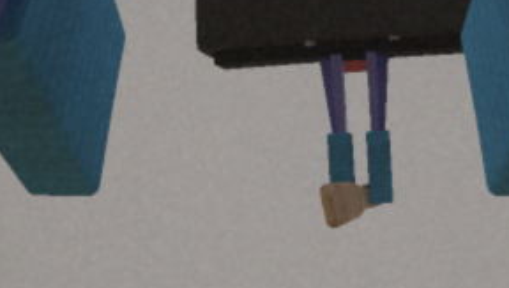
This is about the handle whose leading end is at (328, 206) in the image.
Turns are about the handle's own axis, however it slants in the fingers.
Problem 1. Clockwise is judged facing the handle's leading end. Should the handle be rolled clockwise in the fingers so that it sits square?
Yes

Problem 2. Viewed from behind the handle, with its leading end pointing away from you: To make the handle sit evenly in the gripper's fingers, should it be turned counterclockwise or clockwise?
Counterclockwise

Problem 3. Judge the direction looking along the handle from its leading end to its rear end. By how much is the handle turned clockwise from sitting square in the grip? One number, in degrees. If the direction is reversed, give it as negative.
-11

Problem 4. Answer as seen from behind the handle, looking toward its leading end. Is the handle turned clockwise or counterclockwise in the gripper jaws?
Clockwise
